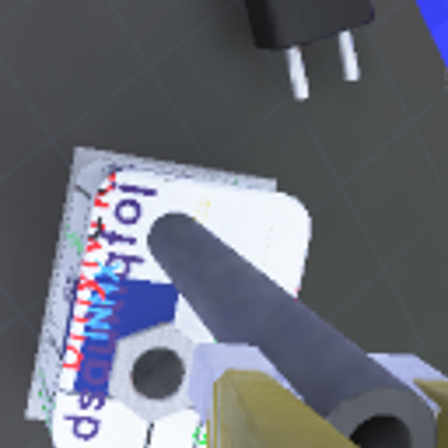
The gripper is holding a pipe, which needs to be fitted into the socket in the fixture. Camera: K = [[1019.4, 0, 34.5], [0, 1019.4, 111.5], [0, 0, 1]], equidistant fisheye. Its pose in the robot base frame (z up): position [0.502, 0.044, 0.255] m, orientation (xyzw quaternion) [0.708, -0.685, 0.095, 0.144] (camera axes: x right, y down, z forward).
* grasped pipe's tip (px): (175, 239)
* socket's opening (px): (158, 374)
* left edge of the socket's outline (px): (132, 375)
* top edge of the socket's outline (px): (159, 348)
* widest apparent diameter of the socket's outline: 55 px
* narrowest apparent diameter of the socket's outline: 50 px
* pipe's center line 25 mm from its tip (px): (193, 258)
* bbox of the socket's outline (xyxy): [132, 348, 185, 400]
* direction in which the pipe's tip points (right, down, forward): [-0.01, -0.03, 1.00]
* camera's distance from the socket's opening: 25.0 cm
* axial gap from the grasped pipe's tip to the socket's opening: 13.7 mm
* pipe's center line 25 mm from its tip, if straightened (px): (204, 259)
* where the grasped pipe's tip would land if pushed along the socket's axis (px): (161, 230)

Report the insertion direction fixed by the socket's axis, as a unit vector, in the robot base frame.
[-0.03, -0.24, -0.97]

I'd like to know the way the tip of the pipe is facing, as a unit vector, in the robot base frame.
[-0.04, -0.32, -0.95]

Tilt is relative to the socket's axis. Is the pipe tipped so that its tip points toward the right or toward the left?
Its tip points toward the right.

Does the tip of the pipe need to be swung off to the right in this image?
No.

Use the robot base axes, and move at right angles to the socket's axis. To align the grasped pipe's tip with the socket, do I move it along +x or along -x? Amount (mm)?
35.5 mm -x

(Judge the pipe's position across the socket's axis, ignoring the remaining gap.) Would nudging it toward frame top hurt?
Yes

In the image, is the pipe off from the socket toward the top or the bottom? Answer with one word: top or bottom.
top
